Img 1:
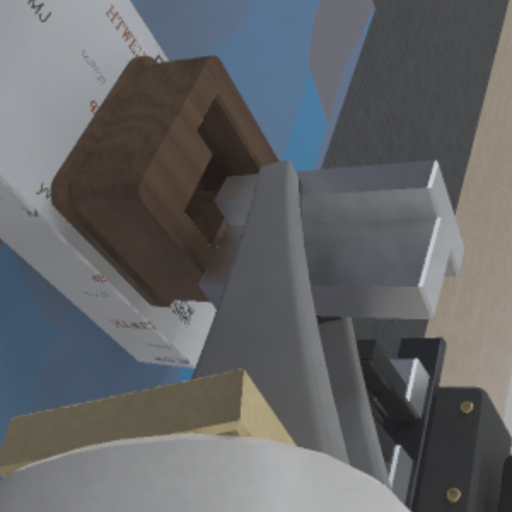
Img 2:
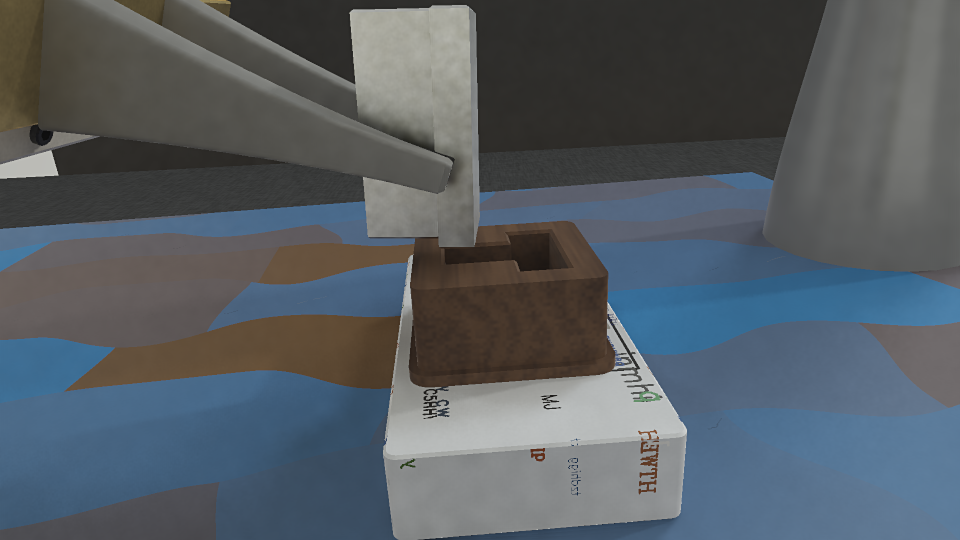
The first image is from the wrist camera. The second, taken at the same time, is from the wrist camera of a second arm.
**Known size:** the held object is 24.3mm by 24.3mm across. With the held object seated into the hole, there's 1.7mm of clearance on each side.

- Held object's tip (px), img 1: [228, 255]
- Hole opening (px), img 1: [223, 182]
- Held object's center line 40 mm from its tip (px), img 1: [401, 252]
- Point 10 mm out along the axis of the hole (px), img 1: [259, 181]
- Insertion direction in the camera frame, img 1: [-0.88, -0.01, 0.47]
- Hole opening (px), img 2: [501, 250]
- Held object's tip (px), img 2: [424, 233]
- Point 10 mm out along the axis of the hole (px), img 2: [500, 210]
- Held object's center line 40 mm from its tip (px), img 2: [415, 49]
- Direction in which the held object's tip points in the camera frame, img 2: [0.02, 0.94, 0.34]
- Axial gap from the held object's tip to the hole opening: 6.9 mm
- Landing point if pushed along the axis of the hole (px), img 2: [427, 261]
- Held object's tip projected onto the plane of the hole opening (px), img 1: [202, 254]
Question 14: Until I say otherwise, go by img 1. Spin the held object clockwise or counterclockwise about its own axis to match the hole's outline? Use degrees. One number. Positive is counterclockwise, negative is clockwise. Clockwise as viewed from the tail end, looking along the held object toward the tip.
+6.1
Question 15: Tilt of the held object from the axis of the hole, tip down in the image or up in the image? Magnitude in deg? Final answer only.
Down, 2.1 deg
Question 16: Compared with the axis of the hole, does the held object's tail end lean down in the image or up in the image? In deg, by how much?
Up, 2.1 deg
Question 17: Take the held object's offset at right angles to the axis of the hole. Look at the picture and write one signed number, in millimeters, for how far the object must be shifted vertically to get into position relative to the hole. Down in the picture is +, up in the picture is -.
-16.5 mm
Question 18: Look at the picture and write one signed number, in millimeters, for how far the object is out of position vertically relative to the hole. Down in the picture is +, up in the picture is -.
+16.5 mm
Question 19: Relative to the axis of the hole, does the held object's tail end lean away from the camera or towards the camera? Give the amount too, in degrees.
Away, 0.2 deg
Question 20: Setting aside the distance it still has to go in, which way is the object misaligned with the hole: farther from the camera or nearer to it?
Nearer
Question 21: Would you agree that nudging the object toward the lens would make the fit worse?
Yes
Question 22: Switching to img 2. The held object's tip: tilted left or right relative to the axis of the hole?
Left
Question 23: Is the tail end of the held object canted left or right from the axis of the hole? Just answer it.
Right
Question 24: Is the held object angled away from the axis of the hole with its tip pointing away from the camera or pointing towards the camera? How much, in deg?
Towards, 1.2 deg
